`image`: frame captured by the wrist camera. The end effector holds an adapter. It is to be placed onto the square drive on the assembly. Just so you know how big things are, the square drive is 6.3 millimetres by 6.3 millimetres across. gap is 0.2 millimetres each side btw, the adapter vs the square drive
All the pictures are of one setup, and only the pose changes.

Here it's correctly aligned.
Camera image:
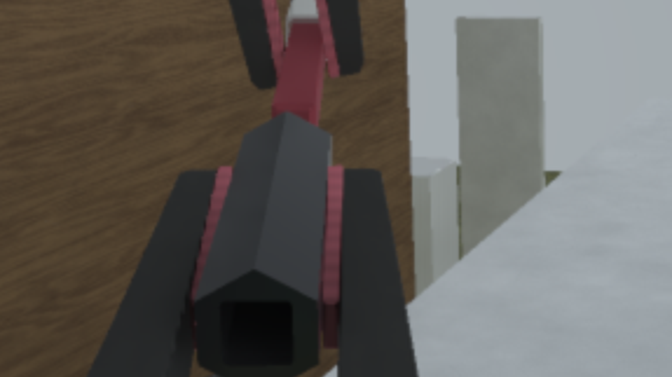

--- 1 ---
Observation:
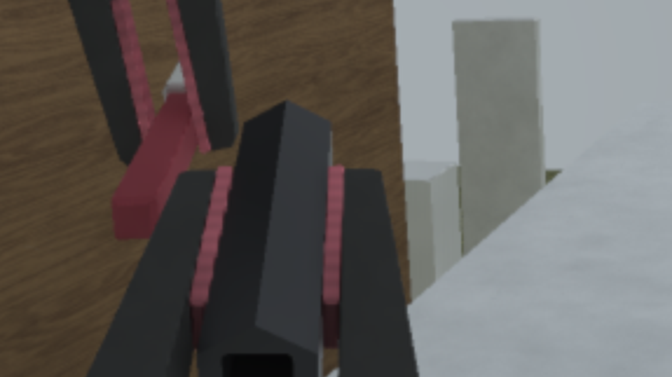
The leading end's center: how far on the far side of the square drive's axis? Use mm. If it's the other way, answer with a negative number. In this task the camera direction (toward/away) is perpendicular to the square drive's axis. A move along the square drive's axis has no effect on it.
-18.2
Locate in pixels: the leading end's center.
(288, 143)
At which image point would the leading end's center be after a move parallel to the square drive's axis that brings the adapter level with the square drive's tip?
(289, 140)
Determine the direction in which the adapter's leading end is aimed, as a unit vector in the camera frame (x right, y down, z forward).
[0.02, -0.43, 0.90]
